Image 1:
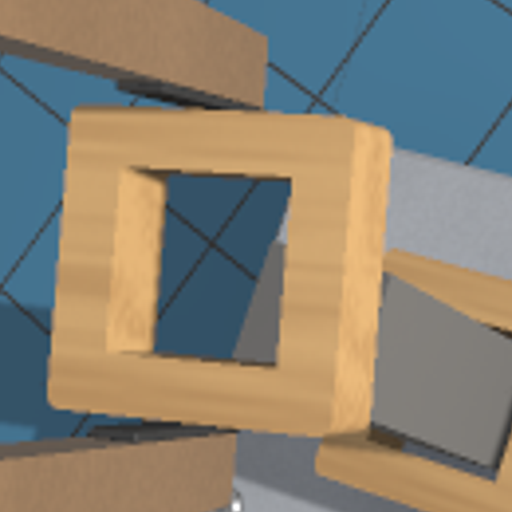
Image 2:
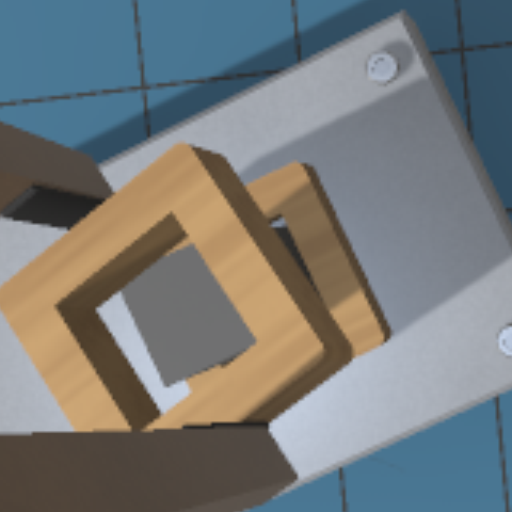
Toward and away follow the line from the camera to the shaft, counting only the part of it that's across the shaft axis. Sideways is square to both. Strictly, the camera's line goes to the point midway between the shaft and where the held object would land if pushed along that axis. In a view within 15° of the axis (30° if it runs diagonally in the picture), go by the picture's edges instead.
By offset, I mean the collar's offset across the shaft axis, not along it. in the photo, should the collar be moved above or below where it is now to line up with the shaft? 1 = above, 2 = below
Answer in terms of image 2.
1
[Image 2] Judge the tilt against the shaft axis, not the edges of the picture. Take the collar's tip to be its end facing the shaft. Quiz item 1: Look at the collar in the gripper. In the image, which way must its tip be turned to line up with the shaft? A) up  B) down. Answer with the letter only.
A
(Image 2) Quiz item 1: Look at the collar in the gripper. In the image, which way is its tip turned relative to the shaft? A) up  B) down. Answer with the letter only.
B
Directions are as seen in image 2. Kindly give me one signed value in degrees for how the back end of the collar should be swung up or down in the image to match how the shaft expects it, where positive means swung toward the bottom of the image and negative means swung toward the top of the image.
+5°
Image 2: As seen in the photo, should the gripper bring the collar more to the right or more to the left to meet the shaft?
It should bring it more to the left.
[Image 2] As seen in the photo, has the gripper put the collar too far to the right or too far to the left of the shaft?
It has put it too far to the right.
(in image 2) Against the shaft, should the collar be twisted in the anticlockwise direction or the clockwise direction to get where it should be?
clockwise
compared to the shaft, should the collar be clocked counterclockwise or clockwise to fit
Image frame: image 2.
clockwise
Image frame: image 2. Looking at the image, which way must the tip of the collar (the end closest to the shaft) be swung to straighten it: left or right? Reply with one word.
left
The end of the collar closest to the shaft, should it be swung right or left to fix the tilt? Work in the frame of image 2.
It should be swung left.
